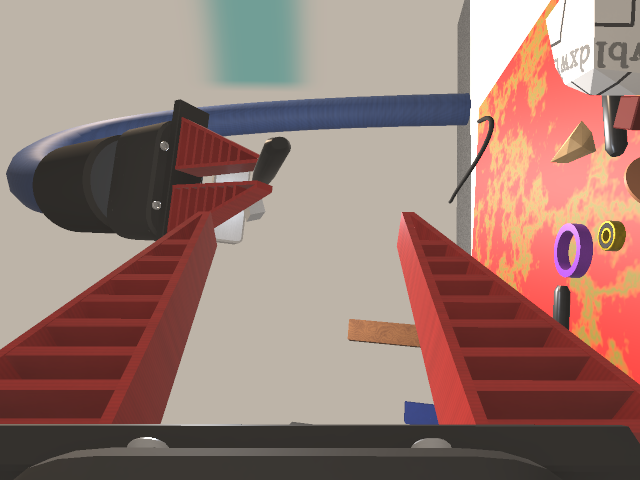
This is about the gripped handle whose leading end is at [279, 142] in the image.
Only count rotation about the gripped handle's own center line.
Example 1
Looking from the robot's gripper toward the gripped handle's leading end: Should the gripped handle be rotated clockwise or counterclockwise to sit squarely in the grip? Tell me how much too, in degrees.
counterclockwise, 20°
